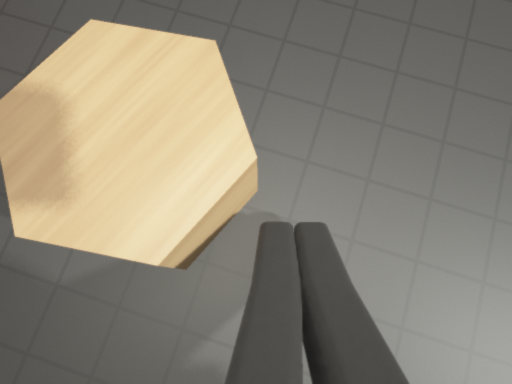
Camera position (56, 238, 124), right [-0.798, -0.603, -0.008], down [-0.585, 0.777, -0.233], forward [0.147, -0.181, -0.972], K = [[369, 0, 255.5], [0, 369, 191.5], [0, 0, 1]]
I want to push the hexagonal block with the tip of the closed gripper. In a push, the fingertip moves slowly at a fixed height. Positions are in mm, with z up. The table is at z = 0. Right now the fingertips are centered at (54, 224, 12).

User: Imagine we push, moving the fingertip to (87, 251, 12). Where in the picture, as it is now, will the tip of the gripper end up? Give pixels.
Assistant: (152, 252)

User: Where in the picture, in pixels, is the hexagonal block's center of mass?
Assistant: (142, 154)

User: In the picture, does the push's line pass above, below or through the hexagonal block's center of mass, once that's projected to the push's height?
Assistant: Below it

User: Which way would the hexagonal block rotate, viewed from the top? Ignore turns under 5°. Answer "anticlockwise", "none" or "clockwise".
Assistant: clockwise

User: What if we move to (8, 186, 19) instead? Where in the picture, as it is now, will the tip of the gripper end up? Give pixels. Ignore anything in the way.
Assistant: (505, 236)

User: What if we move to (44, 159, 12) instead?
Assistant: (431, 106)

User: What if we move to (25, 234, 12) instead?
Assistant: (356, 337)

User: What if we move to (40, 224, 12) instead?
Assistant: (332, 276)
